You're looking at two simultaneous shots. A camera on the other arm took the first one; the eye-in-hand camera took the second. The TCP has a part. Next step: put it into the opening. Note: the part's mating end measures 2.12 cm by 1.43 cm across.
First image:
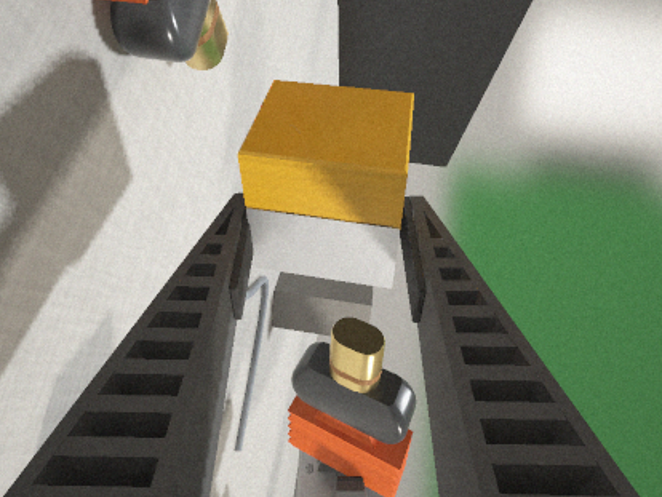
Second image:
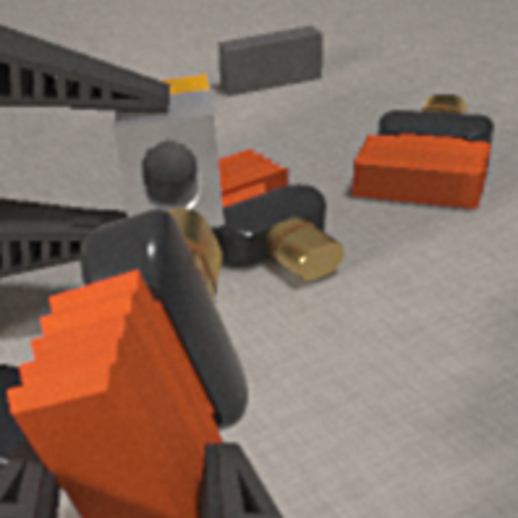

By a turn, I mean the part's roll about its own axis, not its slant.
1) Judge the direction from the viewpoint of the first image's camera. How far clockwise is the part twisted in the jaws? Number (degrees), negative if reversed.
26.0

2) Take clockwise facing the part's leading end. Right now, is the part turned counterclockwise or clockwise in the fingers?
clockwise
